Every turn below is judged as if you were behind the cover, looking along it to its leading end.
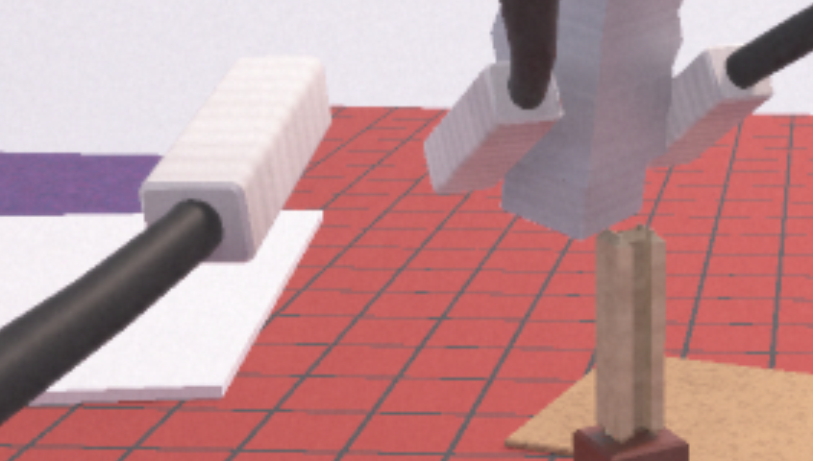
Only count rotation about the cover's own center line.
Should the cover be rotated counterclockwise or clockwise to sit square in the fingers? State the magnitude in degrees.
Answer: Clockwise, 27 degrees
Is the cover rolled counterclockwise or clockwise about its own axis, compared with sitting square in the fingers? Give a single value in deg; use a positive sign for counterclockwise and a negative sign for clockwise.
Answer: 27
